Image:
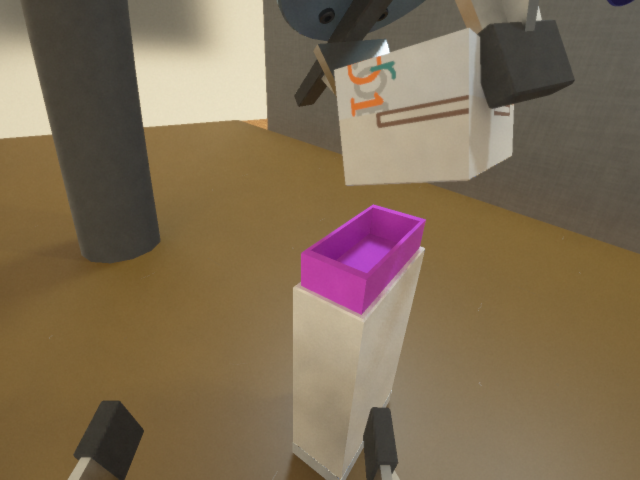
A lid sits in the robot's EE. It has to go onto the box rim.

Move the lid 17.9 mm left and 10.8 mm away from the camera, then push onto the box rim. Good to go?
No. Tilt the lid's back end 13° right and 11° toward the camera, pivoting on its bottom. Then make that move, and guide it straight on.
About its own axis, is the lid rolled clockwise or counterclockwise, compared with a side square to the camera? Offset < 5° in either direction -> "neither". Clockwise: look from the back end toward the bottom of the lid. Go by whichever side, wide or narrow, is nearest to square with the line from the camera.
clockwise
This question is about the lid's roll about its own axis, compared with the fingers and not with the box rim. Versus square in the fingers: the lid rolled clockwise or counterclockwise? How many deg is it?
26° counterclockwise
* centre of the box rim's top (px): (370, 234)
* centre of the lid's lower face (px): (440, 169)
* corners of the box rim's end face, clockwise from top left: (301, 252), (373, 204), (425, 219), (366, 280)
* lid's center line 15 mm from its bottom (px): (439, 112)
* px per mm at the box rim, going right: 2.7
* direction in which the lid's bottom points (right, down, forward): [0.12, 0.96, 0.26]
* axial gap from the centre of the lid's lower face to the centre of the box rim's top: 30.0 mm
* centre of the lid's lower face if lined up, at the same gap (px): (381, 153)
